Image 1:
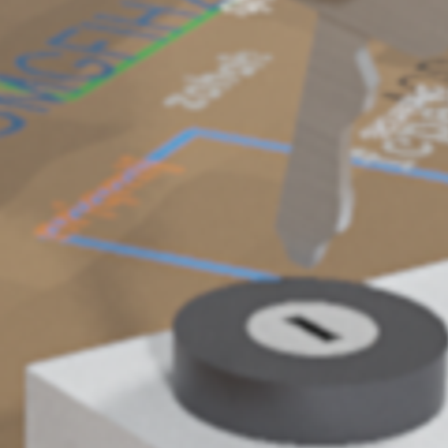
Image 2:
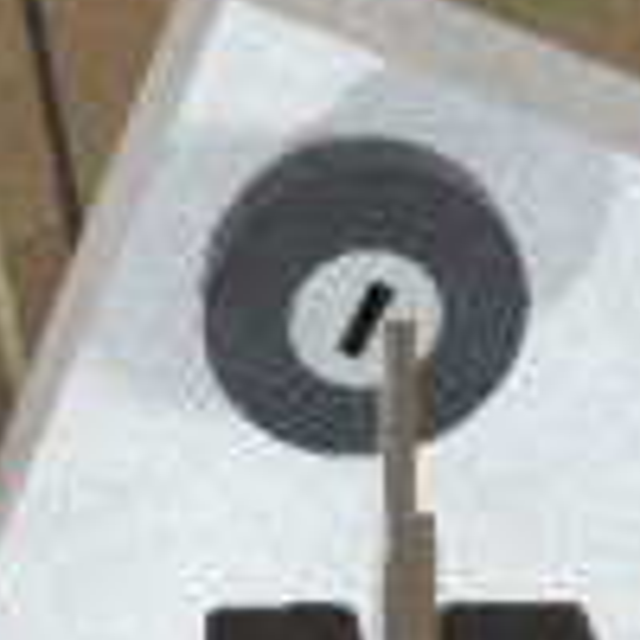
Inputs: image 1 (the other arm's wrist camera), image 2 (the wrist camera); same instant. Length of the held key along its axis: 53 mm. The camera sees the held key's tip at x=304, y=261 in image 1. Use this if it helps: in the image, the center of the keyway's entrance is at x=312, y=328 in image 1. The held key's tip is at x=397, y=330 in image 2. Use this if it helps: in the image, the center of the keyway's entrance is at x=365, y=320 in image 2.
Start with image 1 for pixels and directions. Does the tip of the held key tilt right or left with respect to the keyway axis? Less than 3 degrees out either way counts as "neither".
Left
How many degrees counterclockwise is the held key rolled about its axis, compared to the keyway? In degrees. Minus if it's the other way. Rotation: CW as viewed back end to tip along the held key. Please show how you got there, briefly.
Across its tip, its midline runs from x=295, y=256 to x=313, y=265
Matched to the keyway, that would run from x=298, y=255 to x=311, y=267
So it's rolled about 22° counterclockwise
So: 22
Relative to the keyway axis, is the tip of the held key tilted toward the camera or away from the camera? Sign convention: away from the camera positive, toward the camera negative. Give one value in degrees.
12
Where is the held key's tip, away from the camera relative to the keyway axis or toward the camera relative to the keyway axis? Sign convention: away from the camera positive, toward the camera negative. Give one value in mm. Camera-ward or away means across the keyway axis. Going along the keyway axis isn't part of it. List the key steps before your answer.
Image 1: tip at x=304, y=261, keyway at x=312, y=328
Image 2: tip at x=397, y=330, keyway at x=365, y=320
Let g be the gap along the axis, d the offset away from image 1's camera, and s the offset to the right in image 1
s ≈ -1.1 mm
In image 1 it looks 7.0 mm out along the axis: 0.92 g + 0.39 d = 7.0
In image 2 it looks 2.4 mm across the axis (right is positive): 0.97 d + 0.23 s = 2.4
Solving: g = 6.4 mm, d = 2.7 mm
So: 2.7
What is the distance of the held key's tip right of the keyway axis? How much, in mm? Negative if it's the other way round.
-1.1
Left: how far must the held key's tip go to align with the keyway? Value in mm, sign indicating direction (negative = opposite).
-1.1
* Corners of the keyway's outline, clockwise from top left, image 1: x=280, y=319, x=299, y=314, x=345, y=338, x=325, y=344
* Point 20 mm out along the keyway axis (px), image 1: x=320, y=148
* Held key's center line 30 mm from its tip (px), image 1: x=357, y=13
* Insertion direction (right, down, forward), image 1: [-0.09, 0.91, 0.40]
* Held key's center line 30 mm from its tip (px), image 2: x=395, y=602
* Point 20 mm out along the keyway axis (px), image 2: x=394, y=437
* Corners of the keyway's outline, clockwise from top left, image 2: x=371, y=278, x=397, y=288, x=359, y=360, x=333, y=351
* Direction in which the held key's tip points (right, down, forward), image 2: [0.12, -0.71, 0.69]
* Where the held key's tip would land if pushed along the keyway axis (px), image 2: x=387, y=296
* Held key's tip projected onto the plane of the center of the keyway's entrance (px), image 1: x=302, y=318
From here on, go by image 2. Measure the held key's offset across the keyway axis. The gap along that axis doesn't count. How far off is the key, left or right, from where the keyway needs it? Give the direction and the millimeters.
2.4 mm right
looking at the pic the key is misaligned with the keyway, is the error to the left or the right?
to the right
